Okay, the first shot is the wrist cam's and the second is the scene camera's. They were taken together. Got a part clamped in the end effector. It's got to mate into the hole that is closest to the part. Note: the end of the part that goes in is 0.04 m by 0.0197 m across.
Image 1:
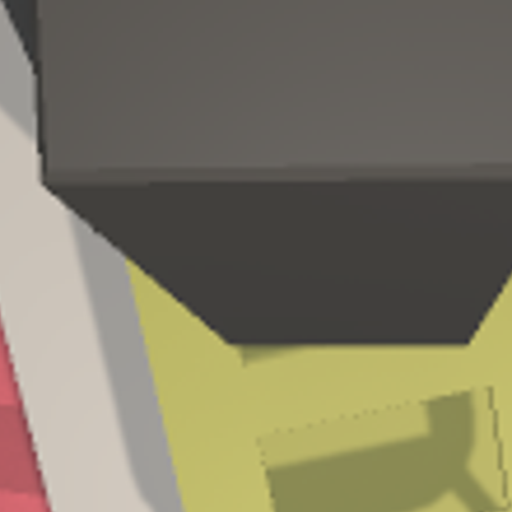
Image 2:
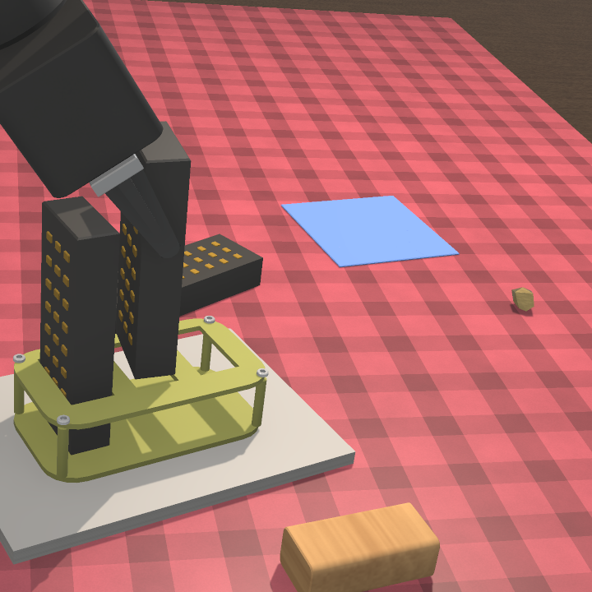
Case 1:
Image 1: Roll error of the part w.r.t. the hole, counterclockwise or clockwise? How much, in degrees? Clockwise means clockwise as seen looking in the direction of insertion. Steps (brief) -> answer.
Across its tip, its midline runs from (235, 285) to (464, 284)
Matched to the hole, that would run from (238, 310) to (462, 259)
So it's rolled about 12° clockwise
Answer: Clockwise, 12 deg
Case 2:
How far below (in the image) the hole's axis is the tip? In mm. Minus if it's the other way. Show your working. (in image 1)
Tip at (349, 284), hole at (348, 274)
Gap along the axis ≈ 4.8 mm
Pushed straight in, it lands at (349, 288)
Its miss has a component of 14.5 px down in the image
Scale that way ≈ 6.32 px/mm
Offset = 14.5 / 6.32 = 2.3 mm
Answer: 2.3
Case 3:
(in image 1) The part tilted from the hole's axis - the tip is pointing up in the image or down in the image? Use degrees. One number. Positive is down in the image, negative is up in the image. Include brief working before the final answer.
Tip at (349, 284)
50 mm back along its center line: (337, 220)
If it were straight, that would be at (358, 229)
The difference has a component of 9.3 px up in the image
At about 8.71 px/mm, that's 9.3 / 8.71 = 1.1 mm
Its top leans asin(1.1 / 50) = 1° that way, so its tip points down in the image
Answer: 1
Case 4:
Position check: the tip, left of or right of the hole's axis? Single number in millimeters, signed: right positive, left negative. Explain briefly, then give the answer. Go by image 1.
Tip at (349, 284), hole at (348, 274)
Gap along the axis ≈ 4.8 mm
Pushed straight in, it lands at (349, 288)
Its miss has a component of 0.3 px right
Scale that way ≈ 5.83 px/mm
Offset = 0.3 / 5.83 = 0.1 mm
Answer: 0.1
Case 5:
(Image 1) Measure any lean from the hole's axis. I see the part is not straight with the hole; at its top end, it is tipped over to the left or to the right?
It is tipped to the left.
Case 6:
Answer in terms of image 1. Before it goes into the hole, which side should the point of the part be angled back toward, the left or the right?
It should be angled back toward the left.
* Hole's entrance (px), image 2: (139, 362)
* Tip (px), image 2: (144, 354)
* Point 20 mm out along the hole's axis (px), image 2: (141, 327)
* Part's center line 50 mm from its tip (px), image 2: (149, 266)
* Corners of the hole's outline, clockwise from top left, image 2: (101, 346), (141, 337), (179, 380), (138, 389)
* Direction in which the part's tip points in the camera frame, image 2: [-0.11, 0.84, 0.53]
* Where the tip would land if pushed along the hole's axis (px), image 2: (144, 362)
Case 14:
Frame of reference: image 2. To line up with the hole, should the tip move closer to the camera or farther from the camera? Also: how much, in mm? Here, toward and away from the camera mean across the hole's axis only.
Closer, 0.7 mm
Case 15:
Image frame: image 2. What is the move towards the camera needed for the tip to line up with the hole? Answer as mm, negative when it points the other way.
0.7
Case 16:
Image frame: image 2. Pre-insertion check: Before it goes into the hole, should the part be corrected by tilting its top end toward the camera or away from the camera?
Its top end should be tilted 3° away from the camera.
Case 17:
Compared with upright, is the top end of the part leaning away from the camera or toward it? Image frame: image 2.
toward
